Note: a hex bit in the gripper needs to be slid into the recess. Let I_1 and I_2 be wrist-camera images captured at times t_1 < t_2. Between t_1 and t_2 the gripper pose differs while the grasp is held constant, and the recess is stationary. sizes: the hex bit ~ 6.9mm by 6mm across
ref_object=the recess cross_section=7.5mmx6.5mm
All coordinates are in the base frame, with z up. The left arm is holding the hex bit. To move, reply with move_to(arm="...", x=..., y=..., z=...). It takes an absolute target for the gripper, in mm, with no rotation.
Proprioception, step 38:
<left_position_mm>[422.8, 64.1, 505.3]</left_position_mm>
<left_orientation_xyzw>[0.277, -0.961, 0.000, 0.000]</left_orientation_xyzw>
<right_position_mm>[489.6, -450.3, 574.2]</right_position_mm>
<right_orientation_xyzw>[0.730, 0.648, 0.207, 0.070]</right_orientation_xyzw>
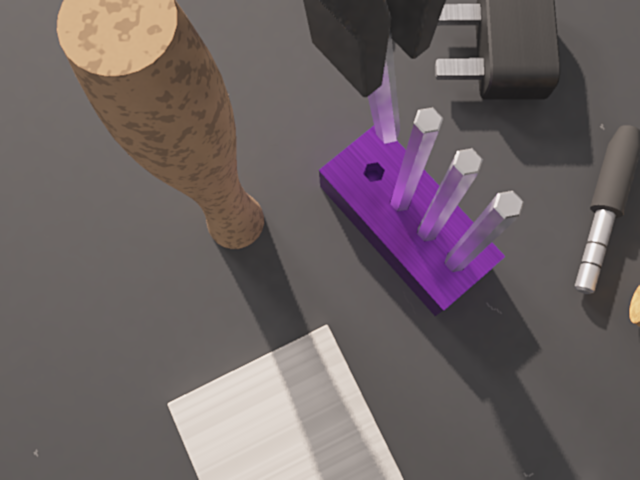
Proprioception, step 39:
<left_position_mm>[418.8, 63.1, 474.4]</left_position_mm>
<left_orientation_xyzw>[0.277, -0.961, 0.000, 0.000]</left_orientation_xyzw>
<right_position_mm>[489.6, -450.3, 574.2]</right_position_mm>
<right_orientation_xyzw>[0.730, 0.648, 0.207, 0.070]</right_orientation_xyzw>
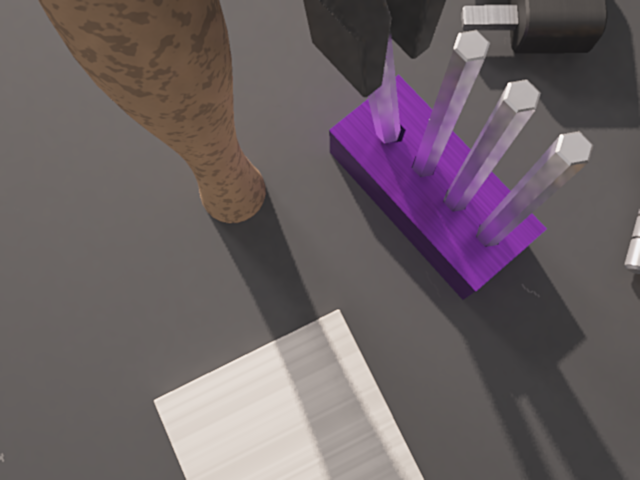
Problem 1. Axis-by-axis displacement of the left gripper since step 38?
[-4.0, -1.0, -30.9]
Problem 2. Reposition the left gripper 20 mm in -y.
move_to(arm="left", x=418.8, y=43.1, z=474.4)
